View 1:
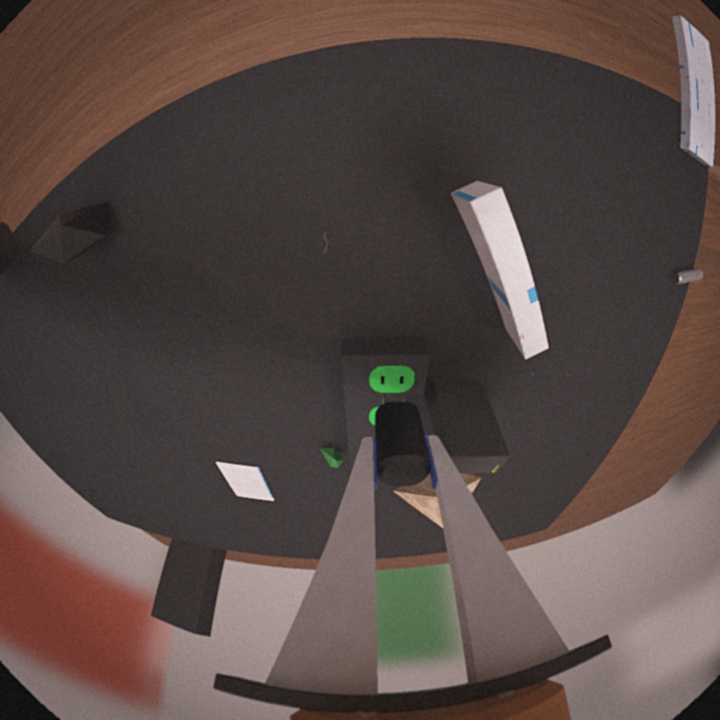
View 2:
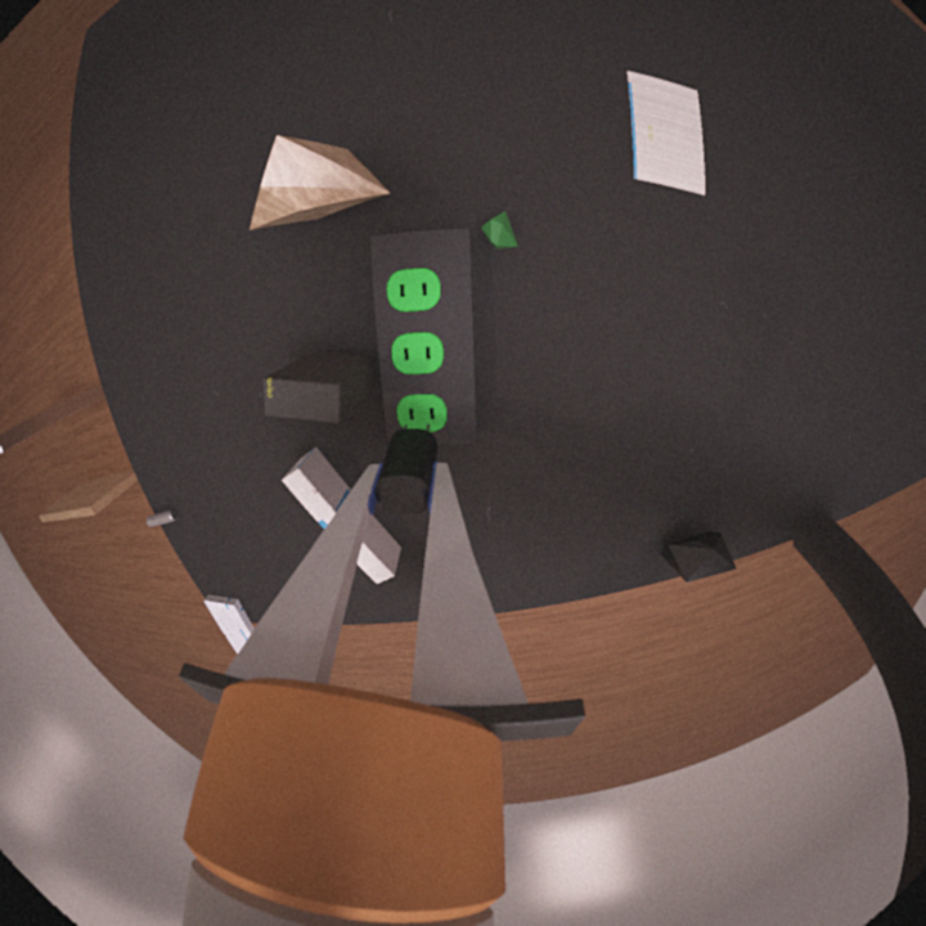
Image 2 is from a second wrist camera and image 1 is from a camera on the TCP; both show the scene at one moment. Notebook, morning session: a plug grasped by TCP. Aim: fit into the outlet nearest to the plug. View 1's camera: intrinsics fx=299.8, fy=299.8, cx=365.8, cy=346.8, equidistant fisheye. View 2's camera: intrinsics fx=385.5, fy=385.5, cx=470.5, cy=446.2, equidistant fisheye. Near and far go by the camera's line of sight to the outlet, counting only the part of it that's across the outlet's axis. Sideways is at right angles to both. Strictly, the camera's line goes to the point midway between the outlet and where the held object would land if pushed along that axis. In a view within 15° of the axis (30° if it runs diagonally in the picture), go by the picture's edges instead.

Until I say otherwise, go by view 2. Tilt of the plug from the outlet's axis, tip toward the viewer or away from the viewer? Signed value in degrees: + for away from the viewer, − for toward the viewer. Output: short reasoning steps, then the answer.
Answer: Tip at (417,428)
50 mm back along its center line: (405,483)
If it were straight, that would be at (403,468)
The difference has a component of 14.1 px away from the viewer
At about 1.91 px/mm, that's 14.1 / 1.91 = 7.4 mm
Its tail end leans asin(7.4 / 50) = 9° that way, so its tip points toward the viewer
Answer: -9
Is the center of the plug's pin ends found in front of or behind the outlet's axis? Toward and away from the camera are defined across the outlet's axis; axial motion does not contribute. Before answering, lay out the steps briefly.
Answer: View 2: tip at (417,428), outlet at (421,413)
View 1: tip at (394,397), outlet at (392,380)
Let g be the gap along the axis, d the offset away from view 2's camera, and s the offset to the right in view 2
s ≈ 0.9 mm
In view 2 it looks 8.5 mm out along the axis: 0.35 g + 0.94 d - 0.01 s = 8.5
In view 1 it looks 10.9 mm out along the axis: 0.67 g - 0.64 d - 0.38 s = 10.9
Solving: g = 18.8 mm, d = 2.1 mm
Answer: Behind
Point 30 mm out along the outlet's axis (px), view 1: (395,413)
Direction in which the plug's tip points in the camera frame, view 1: [0.00, -0.44, 0.90]
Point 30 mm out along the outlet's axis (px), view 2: (414,432)
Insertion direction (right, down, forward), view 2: [0.00, -0.40, 0.92]
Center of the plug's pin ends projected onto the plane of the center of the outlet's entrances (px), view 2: (421,417)
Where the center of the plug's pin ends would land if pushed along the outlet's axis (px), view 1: (392,377)
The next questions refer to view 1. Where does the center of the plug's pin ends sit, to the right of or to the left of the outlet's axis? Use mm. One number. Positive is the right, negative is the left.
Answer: 0.3
